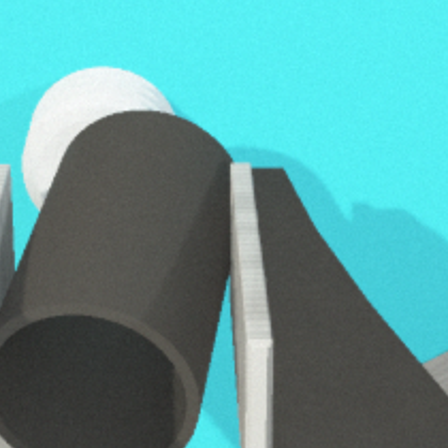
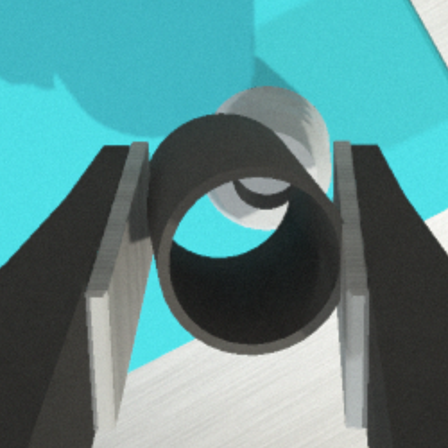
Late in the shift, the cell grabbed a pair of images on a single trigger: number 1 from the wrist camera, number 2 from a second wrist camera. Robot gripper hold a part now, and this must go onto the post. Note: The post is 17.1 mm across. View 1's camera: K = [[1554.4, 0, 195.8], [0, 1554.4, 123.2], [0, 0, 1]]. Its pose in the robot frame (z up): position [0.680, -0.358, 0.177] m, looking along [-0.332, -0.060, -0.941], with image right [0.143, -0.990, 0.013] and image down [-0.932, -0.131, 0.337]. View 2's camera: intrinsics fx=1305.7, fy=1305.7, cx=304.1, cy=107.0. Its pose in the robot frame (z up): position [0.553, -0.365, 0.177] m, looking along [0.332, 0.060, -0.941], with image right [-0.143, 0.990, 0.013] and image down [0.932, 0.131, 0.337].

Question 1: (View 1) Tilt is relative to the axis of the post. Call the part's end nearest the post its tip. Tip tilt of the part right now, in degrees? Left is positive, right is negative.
-8°

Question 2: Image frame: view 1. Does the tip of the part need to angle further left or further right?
Further left

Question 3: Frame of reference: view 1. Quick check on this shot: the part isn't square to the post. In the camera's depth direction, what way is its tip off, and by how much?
Toward the camera, 11°

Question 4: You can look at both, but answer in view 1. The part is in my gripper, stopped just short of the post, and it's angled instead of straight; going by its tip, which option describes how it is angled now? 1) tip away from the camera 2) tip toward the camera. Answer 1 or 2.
2
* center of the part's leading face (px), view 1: (150, 190)
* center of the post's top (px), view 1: (99, 177)
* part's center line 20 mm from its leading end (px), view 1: (115, 303)
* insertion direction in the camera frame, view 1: [-0.01, -0.34, 0.94]
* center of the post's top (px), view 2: (266, 179)
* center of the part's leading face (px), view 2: (221, 190)
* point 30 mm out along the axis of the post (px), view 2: (261, 288)
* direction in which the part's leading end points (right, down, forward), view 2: [-0.16, -0.16, 0.97]
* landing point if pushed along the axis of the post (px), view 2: (222, 179)
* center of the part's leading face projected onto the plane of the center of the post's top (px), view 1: (151, 177)
